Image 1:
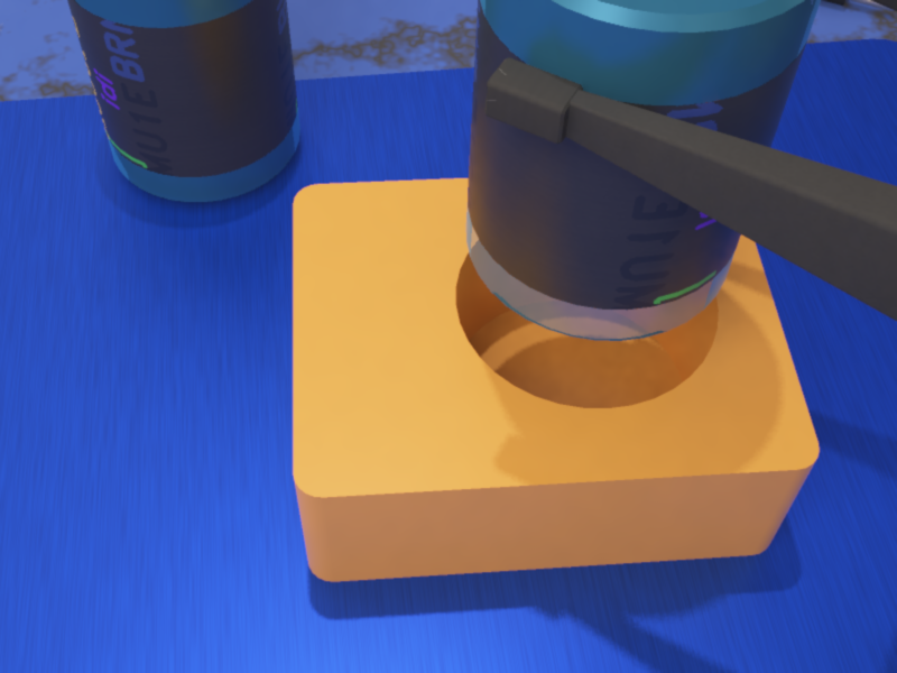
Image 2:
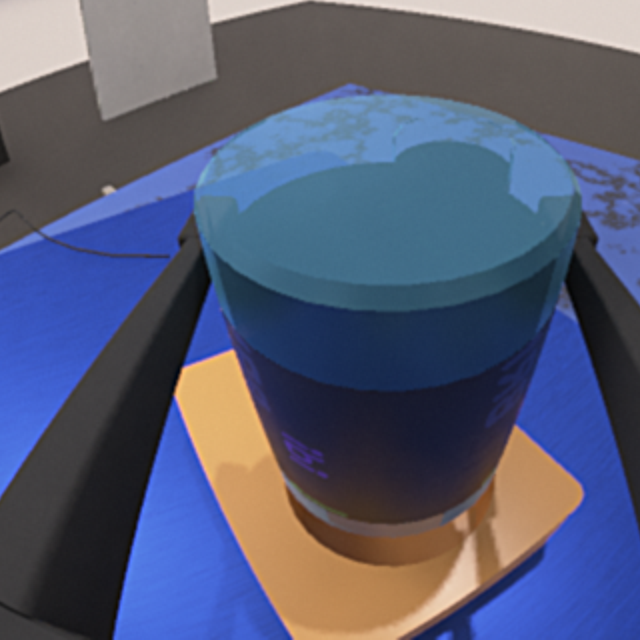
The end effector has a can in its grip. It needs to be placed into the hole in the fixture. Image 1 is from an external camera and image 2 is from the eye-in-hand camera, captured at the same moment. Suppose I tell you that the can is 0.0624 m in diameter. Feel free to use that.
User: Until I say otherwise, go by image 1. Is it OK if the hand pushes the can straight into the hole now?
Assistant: Yes. It's lined up and straight, so slide it straight in.
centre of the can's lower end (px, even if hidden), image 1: [596, 240]
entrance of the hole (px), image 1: [586, 298]
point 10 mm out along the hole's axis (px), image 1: [591, 273]
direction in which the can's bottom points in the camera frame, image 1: [-0.02, 0.60, 0.80]
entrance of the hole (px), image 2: [389, 469]
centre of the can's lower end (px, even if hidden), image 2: [387, 437]
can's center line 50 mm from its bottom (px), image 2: [387, 321]
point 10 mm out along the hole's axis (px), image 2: [390, 456]
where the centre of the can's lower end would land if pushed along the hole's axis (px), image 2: [387, 469]
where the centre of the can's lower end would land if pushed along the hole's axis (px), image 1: [585, 299]
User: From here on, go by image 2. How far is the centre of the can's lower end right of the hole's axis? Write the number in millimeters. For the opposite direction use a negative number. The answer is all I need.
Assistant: -0.6
